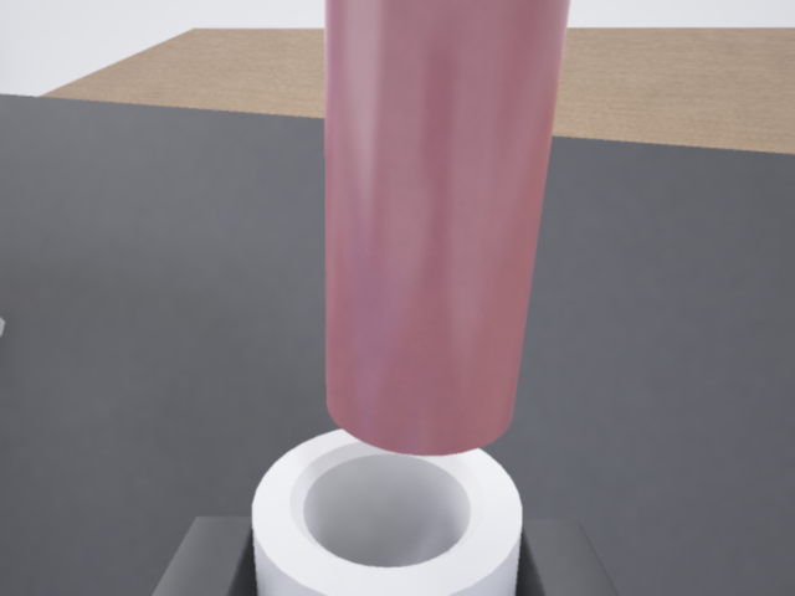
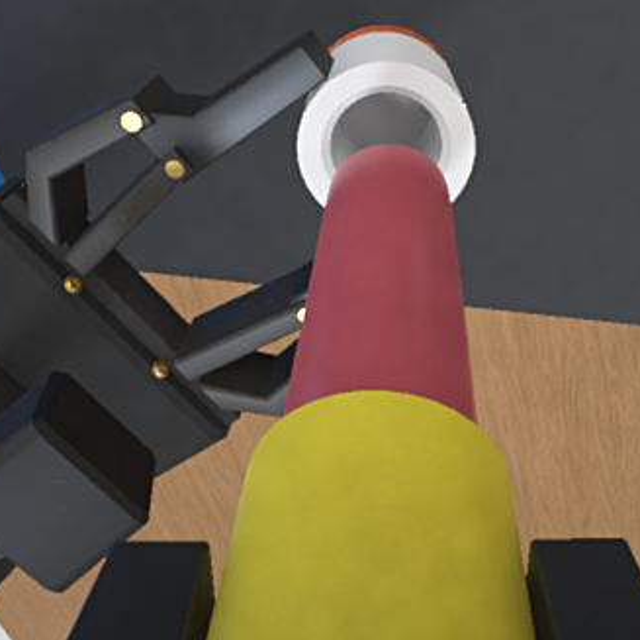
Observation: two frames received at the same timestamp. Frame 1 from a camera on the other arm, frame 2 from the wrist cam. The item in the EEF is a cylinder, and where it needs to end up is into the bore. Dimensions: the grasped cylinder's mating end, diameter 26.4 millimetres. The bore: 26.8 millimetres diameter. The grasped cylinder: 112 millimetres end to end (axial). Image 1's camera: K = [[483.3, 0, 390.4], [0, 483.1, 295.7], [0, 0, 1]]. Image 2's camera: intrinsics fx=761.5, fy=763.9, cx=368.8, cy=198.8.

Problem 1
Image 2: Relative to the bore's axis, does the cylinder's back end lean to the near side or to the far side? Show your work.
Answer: If it were straight, the cylinder would be seen about 23° from end-on
It's seen about 27° from end-on
Its back end leans 27 - 23 = 4° to the far side, so its tip points to the near side
Answer: Far side

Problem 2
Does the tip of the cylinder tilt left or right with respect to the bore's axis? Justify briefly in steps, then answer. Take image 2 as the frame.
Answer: Tip at (388, 200)
50 mm back along its center line: (383, 344)
If it were straight, that would be at (397, 326)
The difference has a component of 15.3 px left
At about 6.39 px/mm, that's 15.3 / 6.39 = 2.4 mm
Its back end leans asin(2.4 / 50) = 3° that way, so its tip points right
Answer: Right

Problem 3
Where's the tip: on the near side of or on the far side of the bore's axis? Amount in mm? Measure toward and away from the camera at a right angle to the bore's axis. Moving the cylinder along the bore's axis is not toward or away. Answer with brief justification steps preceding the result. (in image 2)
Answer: Image 2: tip at (388, 200), bore at (386, 149)
Image 1: tip at (418, 397), bore at (387, 490)
Let g be the gap along the axis, d the offset away from image 2's camera, and s the offset to the right in image 2
s ≈ -0.2 mm
In image 2 it looks 11.0 mm out along the axis: 0.33 g + 0.94 d = 11.0
In image 1 it looks 12.5 mm out along the axis: 0.8 g - 0.32 d + 0.5 s = 12.5
Solving: g = 17.9 mm, d = 5.4 mm
Answer: Far side, 5.4 mm
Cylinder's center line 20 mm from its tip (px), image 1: (427, 263)
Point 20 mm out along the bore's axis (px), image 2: (388, 181)
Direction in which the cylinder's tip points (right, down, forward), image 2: [0.04, -0.45, 0.89]
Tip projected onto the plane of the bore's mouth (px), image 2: (386, 171)
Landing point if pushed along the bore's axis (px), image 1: (415, 504)
